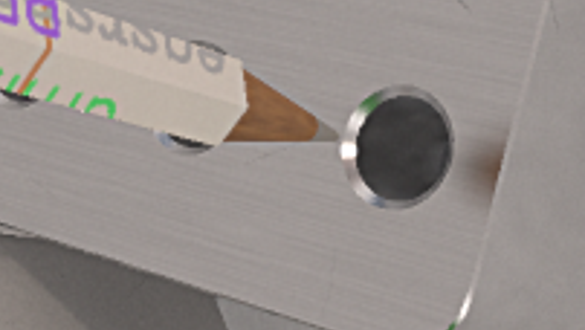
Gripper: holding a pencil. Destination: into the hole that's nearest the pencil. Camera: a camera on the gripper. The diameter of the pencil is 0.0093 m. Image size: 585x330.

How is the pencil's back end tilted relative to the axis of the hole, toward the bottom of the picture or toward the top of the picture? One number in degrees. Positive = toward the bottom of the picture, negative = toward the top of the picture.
-2
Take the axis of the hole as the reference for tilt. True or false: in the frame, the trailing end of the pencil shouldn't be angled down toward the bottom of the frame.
False
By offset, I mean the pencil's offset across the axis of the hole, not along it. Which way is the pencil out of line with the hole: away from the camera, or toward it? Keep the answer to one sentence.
It is out of line toward the camera.
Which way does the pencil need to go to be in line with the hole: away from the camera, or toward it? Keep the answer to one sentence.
It needs to go away from the camera.
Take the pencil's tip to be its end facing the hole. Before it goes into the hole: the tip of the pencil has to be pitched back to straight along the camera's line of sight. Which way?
Away from the lens
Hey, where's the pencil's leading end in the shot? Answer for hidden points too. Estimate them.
(336, 136)
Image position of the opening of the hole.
(396, 147)
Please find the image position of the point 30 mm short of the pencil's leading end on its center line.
(119, 71)
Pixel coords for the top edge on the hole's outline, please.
(410, 95)
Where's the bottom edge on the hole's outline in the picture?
(383, 199)
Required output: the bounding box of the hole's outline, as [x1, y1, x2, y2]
[350, 94, 444, 200]
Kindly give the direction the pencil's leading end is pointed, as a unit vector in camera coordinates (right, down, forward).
[0.68, 0.14, 0.72]
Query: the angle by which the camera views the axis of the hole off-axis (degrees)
29°
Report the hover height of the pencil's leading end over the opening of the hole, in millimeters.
14 mm
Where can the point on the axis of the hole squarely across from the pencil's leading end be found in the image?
(331, 131)
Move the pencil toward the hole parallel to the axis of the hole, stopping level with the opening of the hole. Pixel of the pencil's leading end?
(401, 152)
